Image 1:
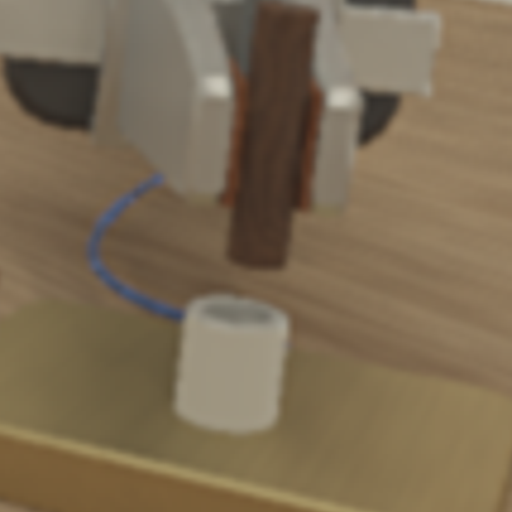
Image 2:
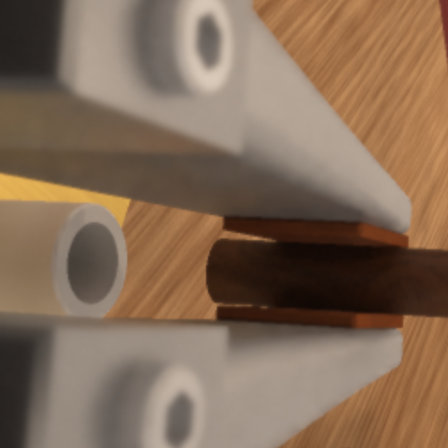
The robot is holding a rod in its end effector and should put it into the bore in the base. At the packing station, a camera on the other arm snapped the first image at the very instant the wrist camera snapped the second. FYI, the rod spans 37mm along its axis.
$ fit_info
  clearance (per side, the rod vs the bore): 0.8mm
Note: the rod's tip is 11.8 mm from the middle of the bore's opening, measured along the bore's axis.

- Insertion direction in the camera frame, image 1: [-0.10, 0.98, 0.16]
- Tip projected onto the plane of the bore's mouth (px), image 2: [144, 267]
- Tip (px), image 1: [256, 260]
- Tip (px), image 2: [220, 271]
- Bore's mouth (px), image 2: [93, 263]
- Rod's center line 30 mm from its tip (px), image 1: [282, 56]
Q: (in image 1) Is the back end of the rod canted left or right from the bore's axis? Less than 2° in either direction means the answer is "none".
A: none
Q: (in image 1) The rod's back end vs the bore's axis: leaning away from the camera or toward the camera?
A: Toward
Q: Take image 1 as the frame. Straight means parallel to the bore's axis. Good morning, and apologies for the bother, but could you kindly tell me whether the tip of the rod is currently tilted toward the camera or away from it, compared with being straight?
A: Away
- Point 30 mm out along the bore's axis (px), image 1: [259, 120]
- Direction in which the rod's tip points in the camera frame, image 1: [-0.10, 0.97, 0.22]
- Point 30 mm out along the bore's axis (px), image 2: [308, 274]
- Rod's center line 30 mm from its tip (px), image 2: [431, 282]
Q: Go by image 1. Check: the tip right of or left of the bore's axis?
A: Right
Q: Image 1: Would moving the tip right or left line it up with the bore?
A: Left
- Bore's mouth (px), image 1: [237, 312]
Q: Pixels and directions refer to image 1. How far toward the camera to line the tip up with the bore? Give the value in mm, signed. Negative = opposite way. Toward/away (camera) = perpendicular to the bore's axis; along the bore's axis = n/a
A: -11.6
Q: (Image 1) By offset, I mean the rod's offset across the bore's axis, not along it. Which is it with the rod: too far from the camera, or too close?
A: Too close to the camera, 11.6 mm.
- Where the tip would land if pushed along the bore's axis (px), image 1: [247, 338]
